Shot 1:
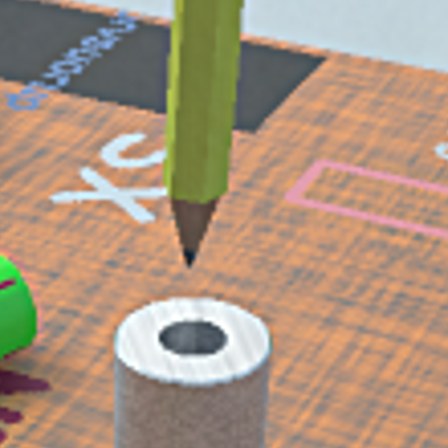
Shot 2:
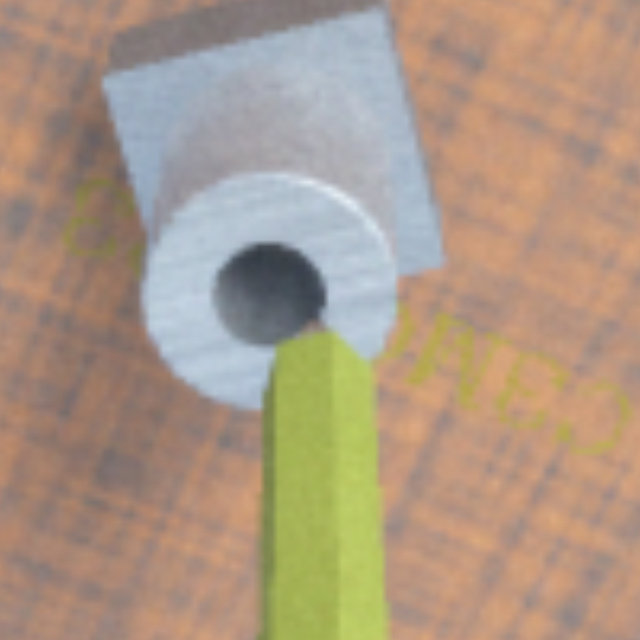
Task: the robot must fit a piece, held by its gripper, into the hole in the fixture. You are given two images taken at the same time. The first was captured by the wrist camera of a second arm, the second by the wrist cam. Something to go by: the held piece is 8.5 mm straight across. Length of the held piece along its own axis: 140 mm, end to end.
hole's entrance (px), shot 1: (193, 338)
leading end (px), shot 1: (189, 264)
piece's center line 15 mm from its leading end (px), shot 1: (197, 156)
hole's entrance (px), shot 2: (268, 295)
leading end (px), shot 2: (317, 323)
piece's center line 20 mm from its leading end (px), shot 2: (318, 430)
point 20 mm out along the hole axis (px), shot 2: (264, 389)
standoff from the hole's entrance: 8.7 mm
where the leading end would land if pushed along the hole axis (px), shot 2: (317, 284)
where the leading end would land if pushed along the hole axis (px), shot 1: (186, 322)

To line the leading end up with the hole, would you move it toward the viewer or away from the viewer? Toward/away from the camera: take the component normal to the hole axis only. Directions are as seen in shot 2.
away

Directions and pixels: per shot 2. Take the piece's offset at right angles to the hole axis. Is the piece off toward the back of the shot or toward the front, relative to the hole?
Toward the front

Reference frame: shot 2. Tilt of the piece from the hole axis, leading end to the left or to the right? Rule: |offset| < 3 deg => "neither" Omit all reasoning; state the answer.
neither

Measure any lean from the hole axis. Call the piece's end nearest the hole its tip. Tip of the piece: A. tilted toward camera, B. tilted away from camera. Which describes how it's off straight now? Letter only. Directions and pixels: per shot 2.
A

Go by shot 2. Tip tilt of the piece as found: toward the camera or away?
As found, the tip is tilted 2° toward the camera.

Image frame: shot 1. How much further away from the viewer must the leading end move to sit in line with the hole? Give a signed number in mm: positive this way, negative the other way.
-3.9
